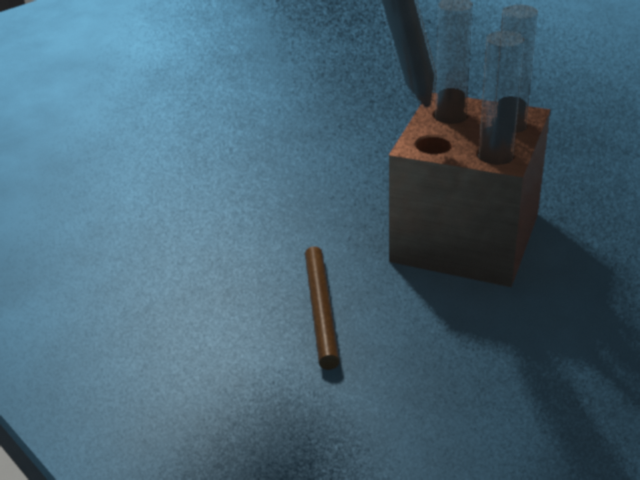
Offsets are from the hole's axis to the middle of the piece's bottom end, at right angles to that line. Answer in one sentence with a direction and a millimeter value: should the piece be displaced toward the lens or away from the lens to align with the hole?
It should be displaced 2.4 mm toward the lens.
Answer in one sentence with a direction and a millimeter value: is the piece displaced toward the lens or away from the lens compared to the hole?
It is displaced 2.4 mm away from the lens.
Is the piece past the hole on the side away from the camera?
Yes
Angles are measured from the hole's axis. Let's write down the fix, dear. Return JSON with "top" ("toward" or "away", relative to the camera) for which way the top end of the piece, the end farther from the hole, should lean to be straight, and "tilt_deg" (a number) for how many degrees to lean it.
{"top": "away", "tilt_deg": 4}
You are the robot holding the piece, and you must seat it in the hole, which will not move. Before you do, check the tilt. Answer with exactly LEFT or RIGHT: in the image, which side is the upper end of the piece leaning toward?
LEFT
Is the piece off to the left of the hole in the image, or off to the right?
It's off to the left.
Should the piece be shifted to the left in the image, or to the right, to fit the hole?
It should be shifted to the right.
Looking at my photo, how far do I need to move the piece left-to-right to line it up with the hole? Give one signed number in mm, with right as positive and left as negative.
+3.2 mm
